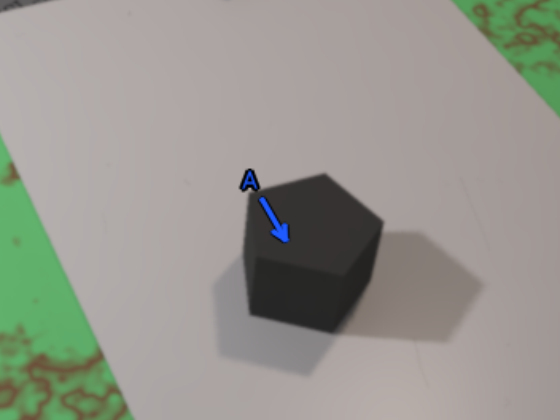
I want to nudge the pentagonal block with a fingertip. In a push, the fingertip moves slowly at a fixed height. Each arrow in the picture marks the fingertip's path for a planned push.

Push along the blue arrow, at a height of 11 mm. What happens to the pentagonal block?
It slides along with almost no turn.
